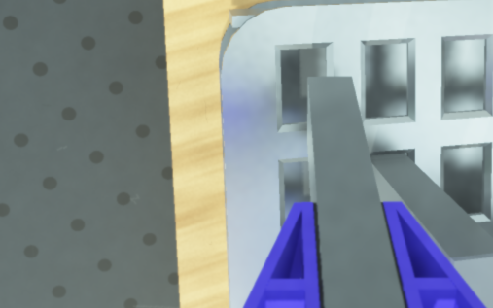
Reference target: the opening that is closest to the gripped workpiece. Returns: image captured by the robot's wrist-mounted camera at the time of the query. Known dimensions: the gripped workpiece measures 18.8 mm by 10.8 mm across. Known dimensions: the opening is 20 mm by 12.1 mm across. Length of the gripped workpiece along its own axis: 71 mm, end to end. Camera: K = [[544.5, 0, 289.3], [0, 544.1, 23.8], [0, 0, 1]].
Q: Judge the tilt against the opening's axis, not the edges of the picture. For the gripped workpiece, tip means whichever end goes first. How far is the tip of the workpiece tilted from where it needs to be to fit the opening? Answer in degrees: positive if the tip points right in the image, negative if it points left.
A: +8°
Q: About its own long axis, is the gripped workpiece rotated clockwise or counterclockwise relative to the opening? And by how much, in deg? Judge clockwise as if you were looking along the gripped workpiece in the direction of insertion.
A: 0°
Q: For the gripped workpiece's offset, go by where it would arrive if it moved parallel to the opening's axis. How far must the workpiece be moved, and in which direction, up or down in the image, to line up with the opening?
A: 4.6 mm up
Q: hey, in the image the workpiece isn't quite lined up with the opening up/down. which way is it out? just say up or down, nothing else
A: down
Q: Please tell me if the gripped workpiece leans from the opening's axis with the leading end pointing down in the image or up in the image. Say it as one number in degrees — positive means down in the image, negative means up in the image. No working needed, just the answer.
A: -16
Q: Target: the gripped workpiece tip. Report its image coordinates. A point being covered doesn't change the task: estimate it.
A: [328, 108]
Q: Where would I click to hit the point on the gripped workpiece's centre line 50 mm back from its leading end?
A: [349, 266]
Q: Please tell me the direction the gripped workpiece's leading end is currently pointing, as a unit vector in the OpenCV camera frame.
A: [0.00, -0.39, 0.92]
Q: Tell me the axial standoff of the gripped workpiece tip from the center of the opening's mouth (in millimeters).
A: 4.4 mm
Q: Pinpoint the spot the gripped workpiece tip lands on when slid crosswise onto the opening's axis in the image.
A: [308, 91]
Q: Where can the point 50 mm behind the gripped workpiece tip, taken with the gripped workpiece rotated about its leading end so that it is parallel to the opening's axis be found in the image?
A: [398, 190]
